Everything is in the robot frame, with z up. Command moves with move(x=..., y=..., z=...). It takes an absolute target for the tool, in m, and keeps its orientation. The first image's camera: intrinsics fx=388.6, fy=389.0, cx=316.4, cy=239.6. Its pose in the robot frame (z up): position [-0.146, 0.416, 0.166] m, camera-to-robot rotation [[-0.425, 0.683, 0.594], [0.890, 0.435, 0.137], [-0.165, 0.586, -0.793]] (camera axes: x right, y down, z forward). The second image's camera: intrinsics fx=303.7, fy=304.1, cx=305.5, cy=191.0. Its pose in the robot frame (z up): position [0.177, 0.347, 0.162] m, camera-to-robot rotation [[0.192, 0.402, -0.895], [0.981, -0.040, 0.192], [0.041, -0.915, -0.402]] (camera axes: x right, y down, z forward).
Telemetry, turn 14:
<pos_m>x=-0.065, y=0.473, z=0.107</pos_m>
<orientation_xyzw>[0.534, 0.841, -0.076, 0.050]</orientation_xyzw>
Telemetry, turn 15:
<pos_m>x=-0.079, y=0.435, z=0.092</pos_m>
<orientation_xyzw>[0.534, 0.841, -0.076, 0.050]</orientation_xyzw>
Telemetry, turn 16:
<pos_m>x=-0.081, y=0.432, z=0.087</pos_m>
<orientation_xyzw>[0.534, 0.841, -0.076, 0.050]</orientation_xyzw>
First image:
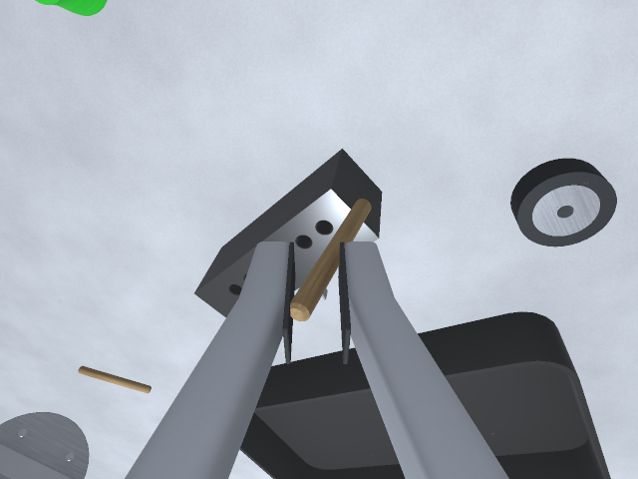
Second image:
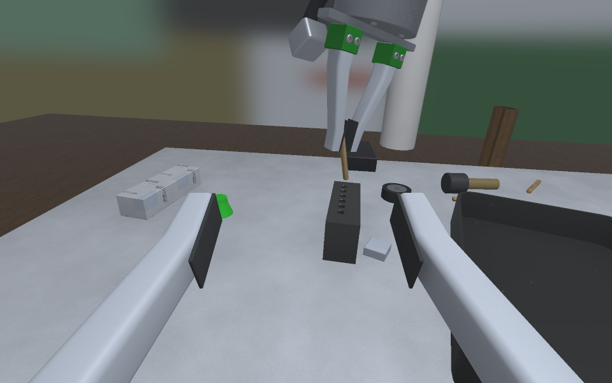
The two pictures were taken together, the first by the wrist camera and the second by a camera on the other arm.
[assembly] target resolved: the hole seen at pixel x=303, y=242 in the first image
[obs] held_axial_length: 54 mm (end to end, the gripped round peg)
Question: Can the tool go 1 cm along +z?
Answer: move(x=-0.081, y=0.432, z=0.097)
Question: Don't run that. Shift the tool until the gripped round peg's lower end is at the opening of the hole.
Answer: move(x=-0.056, y=0.421, z=0.086)
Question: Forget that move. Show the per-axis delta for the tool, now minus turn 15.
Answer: x=-0.002, y=-0.003, z=-0.005
